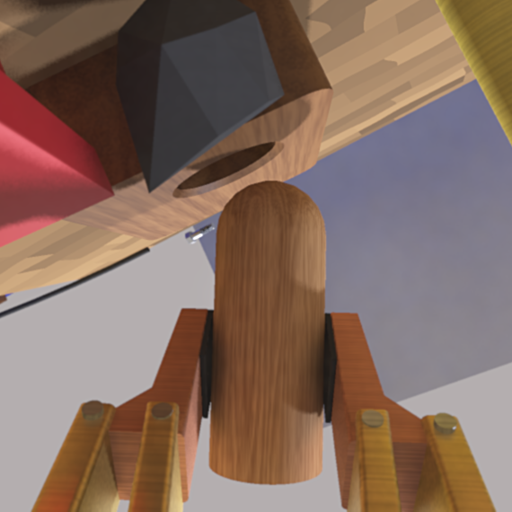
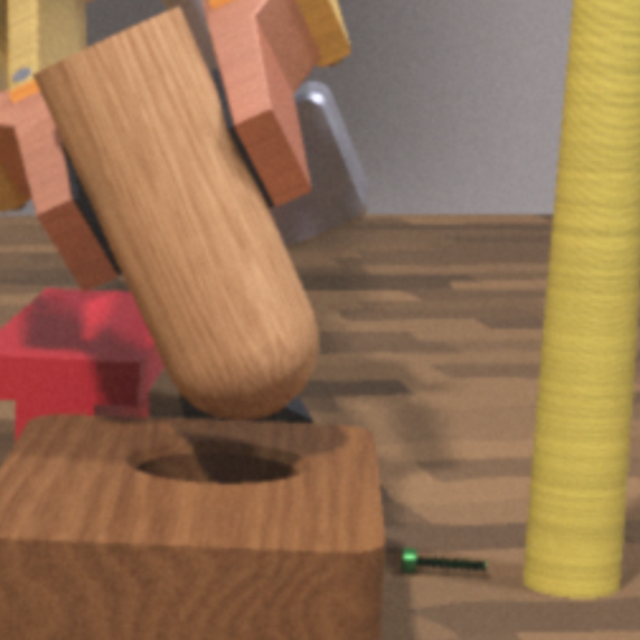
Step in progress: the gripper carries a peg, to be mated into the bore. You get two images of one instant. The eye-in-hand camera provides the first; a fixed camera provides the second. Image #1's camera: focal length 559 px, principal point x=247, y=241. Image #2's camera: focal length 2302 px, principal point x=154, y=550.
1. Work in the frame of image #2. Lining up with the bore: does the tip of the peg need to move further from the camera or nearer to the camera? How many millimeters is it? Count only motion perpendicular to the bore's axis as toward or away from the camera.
Nearer, 5.0 mm
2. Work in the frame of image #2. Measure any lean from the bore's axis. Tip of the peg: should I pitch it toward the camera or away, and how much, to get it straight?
Away, 2°
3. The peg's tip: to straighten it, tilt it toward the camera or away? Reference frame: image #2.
Away, by 2°.
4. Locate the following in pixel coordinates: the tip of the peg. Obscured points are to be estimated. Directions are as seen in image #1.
x=272, y=182
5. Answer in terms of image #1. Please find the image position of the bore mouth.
x=228, y=171
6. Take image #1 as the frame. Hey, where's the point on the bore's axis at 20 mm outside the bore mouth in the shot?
x=256, y=231
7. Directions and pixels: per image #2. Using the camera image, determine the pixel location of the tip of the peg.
x=271, y=411
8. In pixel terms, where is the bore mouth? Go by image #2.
x=218, y=461
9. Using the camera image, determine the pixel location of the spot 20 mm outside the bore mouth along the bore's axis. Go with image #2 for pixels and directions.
x=221, y=363
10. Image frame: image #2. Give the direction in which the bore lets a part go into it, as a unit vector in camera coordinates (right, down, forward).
[-0.02, 0.96, 0.27]
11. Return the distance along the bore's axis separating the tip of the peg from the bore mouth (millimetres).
9.5 mm
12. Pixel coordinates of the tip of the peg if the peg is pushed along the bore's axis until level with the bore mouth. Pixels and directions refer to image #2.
x=269, y=457
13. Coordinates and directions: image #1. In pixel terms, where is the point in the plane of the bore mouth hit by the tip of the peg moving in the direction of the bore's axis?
x=258, y=153
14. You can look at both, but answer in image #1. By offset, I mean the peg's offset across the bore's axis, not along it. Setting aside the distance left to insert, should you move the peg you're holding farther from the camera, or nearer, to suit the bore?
Farther
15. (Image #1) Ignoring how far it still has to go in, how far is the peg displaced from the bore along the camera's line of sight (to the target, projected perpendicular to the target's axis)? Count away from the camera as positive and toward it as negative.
-5.2 mm
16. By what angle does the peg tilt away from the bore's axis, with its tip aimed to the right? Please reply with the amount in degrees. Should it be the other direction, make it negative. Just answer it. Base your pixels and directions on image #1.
26
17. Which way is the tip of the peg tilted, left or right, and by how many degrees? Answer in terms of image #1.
Right, 26 degrees
